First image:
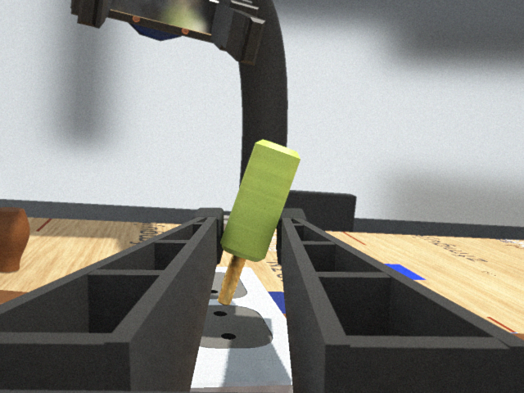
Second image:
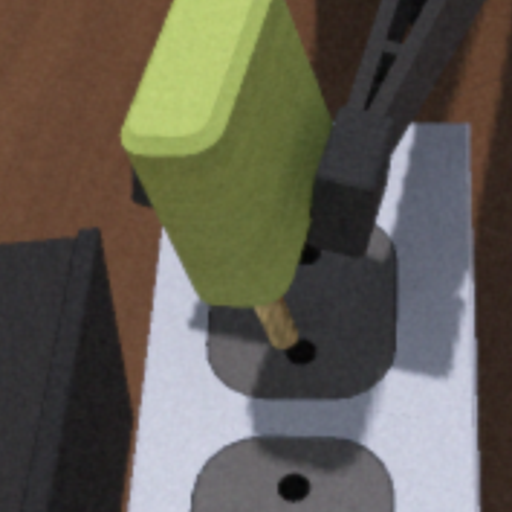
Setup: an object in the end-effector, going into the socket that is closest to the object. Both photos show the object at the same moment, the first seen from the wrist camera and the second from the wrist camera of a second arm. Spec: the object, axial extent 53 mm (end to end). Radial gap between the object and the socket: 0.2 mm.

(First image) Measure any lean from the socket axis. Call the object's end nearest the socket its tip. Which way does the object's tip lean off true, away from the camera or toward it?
Toward
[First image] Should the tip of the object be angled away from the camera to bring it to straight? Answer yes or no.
yes
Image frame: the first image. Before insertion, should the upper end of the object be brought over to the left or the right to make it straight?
left
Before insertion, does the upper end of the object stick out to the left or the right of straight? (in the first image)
right
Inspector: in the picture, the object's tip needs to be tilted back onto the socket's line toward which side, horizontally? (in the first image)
Right
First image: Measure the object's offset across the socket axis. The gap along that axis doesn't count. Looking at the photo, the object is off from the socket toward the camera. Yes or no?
No
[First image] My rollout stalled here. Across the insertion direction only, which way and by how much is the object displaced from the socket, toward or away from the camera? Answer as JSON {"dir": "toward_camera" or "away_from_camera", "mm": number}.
{"dir": "away_from_camera", "mm": 3.8}
